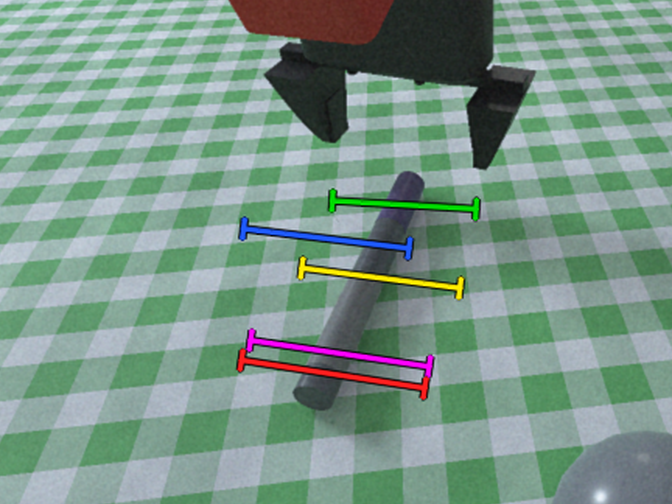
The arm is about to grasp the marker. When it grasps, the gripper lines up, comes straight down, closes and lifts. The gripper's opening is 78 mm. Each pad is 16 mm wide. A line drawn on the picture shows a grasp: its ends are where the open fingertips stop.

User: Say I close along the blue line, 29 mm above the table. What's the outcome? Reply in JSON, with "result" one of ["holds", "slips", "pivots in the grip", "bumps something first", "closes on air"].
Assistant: {"result": "closes on air"}
